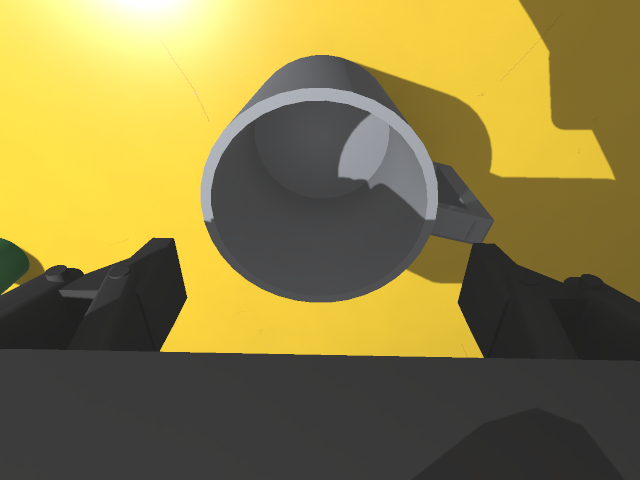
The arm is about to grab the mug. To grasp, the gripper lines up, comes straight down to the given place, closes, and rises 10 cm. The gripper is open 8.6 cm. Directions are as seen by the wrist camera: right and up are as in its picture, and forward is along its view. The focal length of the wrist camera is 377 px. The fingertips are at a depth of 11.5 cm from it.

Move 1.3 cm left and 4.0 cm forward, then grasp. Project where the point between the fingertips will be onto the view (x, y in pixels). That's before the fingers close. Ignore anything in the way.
(289, 265)

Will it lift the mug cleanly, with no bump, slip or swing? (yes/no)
no
